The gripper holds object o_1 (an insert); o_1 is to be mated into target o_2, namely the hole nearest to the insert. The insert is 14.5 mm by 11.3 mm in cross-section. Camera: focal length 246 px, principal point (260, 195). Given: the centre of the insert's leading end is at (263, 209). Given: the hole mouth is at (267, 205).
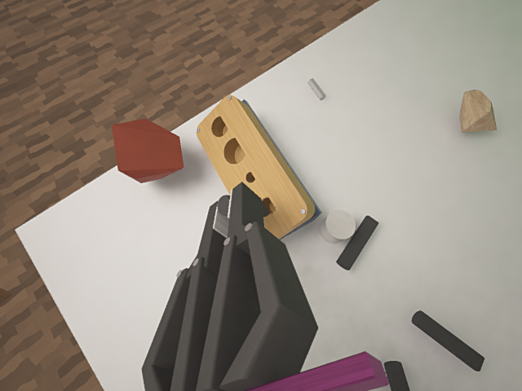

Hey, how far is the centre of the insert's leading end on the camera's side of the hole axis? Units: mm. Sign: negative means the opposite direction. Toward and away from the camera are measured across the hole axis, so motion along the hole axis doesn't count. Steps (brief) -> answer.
Tip at (263, 209), hole at (267, 205)
Gap along the axis ≈ 7.3 mm
Pushed straight in, it lands at (266, 209)
Its miss has a component of 1.3 px away from the camera
Scale that way ≈ 0.98 px/mm
Offset = 1.3 / 0.98 = 1.3 mm
So: -1.3

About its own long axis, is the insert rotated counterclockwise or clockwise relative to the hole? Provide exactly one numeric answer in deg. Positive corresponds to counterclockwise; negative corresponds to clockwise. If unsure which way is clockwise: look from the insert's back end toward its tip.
-2

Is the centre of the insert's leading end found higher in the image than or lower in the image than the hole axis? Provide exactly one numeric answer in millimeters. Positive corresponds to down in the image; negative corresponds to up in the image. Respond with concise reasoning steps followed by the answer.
Tip at (263, 209), hole at (267, 205)
Gap along the axis ≈ 7.3 mm
Pushed straight in, it lands at (266, 209)
Its miss has a component of 3.2 px down in the image
Scale that way ≈ 1.09 px/mm
Offset = 3.2 / 1.09 = 2.9 mm
So: 2.9

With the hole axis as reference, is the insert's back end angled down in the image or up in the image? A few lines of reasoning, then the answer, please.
Tip at (263, 209)
50 mm back along its center line: (232, 206)
If it were straight, that would be at (231, 210)
The difference has a component of 4.6 px up in the image
At about 1.41 px/mm, that's 4.6 / 1.41 = 3.3 mm
Its back end leans asin(3.3 / 50) = 4° that way, so its tip points down in the image
So: up
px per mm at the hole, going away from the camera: 1.0
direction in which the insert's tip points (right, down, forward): [0.44, 0.10, 0.90]
